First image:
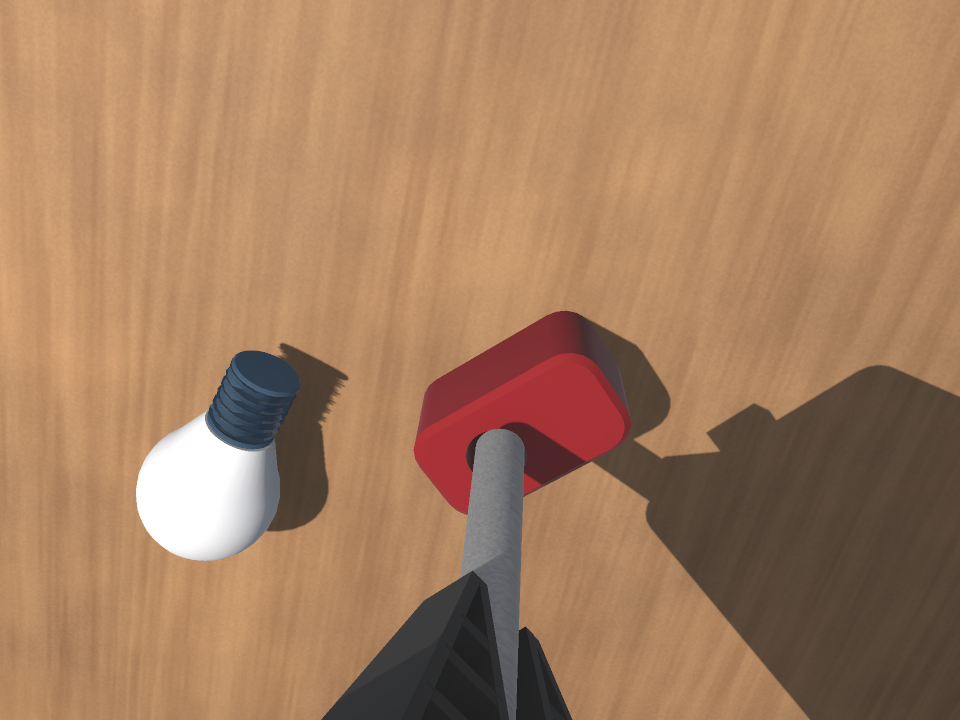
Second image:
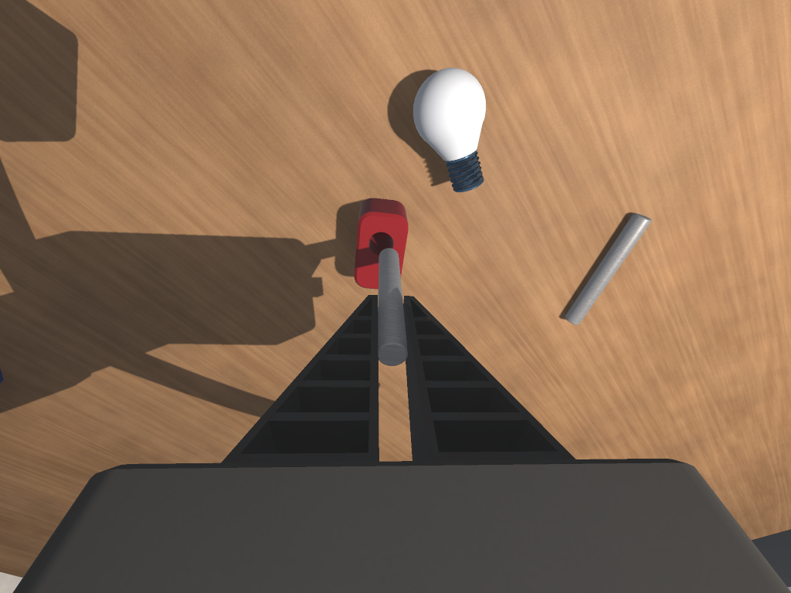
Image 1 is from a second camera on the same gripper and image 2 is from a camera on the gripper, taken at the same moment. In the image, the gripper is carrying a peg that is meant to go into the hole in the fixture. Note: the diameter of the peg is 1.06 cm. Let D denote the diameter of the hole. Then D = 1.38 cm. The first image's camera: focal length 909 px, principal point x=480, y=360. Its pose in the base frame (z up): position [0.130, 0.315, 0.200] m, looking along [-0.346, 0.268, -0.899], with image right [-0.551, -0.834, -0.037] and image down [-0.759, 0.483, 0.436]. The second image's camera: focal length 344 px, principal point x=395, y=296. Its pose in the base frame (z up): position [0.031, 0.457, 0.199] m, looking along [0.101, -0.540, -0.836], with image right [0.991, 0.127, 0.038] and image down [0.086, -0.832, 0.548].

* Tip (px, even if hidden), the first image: x=500, y=448
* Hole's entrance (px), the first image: x=496, y=456
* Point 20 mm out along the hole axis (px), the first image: x=494, y=508
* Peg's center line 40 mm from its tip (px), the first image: x=490, y=571
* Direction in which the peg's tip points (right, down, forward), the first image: [0.06, -0.46, 0.88]
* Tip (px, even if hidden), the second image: x=388, y=256
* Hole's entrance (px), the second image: x=381, y=243
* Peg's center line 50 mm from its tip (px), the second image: x=390, y=306
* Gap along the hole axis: 6.4 mm
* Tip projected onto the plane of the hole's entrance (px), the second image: x=388, y=251
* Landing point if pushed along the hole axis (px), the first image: x=500, y=433

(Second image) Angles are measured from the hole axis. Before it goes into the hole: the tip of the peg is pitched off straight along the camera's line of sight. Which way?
Away from the lens

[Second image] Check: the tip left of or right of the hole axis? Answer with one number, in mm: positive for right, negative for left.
4.0

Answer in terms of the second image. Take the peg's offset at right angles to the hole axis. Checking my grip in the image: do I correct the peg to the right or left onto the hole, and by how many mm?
Left, 4.0 mm

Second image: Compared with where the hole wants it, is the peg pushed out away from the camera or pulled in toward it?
Pushed out

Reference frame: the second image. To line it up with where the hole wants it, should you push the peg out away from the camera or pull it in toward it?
Pull in

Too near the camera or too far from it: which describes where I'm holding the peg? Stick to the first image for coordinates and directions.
Too near the camera.

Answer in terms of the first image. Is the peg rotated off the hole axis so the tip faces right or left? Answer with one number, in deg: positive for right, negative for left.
1.4
